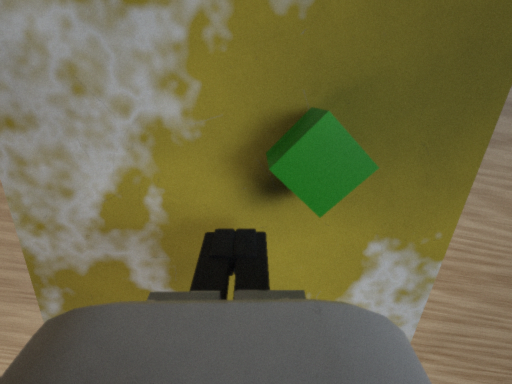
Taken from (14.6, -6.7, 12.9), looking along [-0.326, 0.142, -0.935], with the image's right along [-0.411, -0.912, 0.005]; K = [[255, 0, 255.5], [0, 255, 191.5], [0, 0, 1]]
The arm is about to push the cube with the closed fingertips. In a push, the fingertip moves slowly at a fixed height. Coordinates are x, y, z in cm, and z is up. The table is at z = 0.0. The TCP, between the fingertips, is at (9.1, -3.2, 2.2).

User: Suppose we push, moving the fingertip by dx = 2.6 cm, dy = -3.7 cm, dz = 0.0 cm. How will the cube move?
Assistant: It slides, and turns clockwise by about 15° (seen from above).
